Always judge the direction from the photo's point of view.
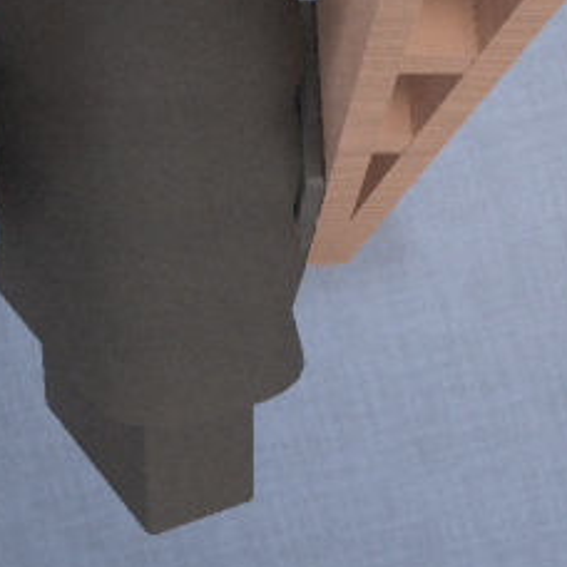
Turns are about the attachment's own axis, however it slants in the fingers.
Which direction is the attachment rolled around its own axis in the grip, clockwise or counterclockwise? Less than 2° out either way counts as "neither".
counterclockwise
